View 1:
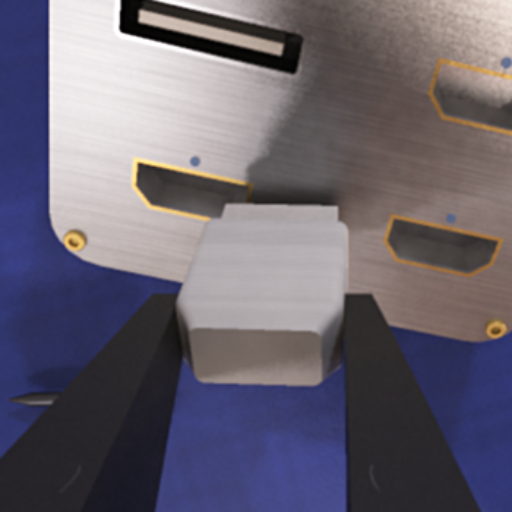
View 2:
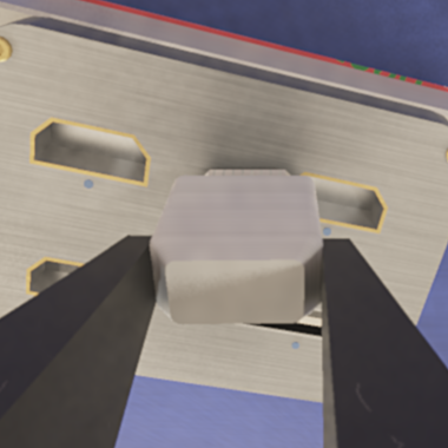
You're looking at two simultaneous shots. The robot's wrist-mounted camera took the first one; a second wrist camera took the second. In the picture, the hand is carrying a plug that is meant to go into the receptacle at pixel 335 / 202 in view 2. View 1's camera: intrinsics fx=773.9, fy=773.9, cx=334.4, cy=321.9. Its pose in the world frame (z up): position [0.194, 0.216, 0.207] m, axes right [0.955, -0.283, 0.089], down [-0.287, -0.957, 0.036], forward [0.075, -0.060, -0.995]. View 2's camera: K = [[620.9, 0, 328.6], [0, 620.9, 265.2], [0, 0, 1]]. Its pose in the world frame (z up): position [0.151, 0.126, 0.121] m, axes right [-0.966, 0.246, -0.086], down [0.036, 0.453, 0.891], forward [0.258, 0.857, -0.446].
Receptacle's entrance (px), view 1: (191, 193)
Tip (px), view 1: (282, 224)
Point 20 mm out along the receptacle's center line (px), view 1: (170, 244)
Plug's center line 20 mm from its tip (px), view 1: (272, 278)
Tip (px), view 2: (248, 189)
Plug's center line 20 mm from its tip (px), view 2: (243, 229)
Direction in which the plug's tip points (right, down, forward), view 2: [-0.07, -0.48, 0.87]
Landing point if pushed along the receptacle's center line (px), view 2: (249, 183)
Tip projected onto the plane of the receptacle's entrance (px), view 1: (284, 215)

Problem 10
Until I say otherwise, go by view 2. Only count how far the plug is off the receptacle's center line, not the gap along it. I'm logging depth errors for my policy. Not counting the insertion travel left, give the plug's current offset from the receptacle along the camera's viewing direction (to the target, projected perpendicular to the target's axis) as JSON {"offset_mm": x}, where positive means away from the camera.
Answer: {"offset_mm": -5.4}

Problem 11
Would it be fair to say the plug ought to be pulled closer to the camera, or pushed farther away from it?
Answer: pushed

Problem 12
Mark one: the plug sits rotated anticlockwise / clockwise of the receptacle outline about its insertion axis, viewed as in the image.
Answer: anticlockwise

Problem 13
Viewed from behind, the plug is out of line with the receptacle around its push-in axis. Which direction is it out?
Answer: Counterclockwise
